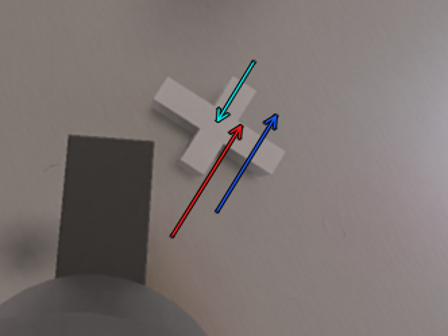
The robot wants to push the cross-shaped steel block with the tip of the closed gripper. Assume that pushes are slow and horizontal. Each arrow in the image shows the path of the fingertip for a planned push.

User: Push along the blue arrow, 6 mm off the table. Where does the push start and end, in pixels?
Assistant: From [217, 211] to [275, 116]

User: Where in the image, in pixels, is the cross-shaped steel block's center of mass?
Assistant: [214, 128]

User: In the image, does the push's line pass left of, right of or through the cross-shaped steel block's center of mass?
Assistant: Right of it

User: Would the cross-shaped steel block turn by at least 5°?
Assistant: Yes
